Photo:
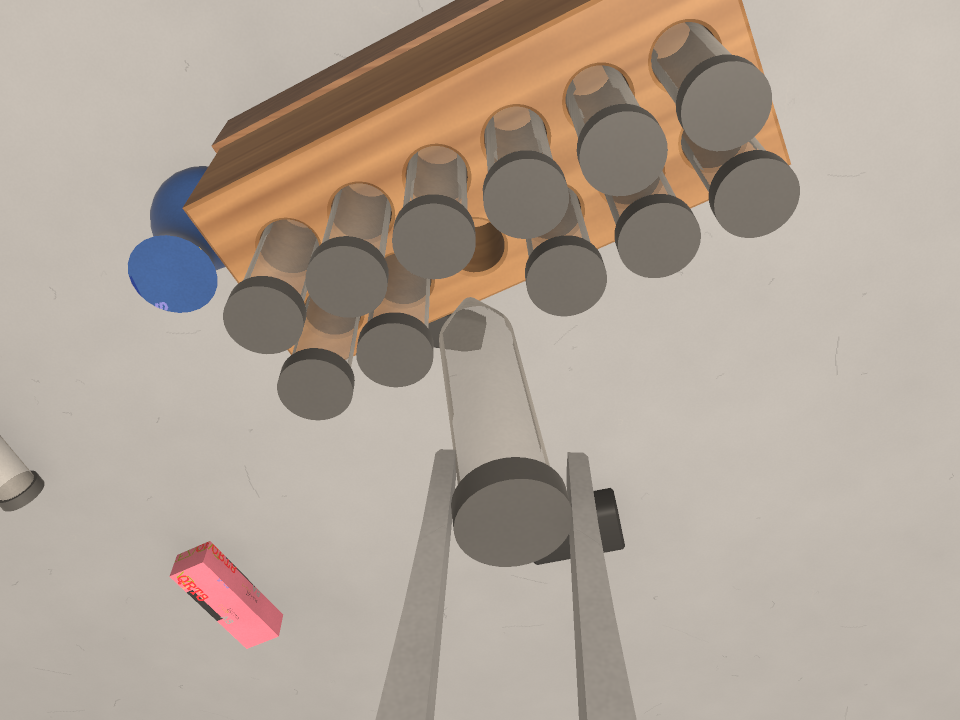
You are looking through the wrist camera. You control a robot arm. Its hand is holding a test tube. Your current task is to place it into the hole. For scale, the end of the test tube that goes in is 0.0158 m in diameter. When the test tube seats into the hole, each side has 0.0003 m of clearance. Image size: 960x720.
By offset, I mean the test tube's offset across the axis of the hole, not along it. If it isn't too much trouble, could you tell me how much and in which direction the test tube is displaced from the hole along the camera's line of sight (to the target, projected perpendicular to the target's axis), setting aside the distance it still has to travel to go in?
10.4 mm toward the camera
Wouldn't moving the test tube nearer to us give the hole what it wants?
No
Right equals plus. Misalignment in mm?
-1.9 mm
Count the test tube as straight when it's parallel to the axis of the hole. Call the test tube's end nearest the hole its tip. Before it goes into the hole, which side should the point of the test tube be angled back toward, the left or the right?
It should be angled back toward the right.
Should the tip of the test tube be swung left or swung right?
It should be swung right.
